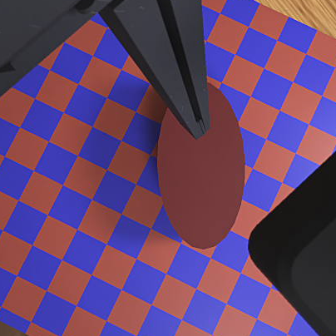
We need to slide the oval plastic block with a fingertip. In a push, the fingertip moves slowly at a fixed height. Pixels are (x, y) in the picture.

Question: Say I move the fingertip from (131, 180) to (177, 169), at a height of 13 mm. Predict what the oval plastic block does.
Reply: It slides along with almost no turn.
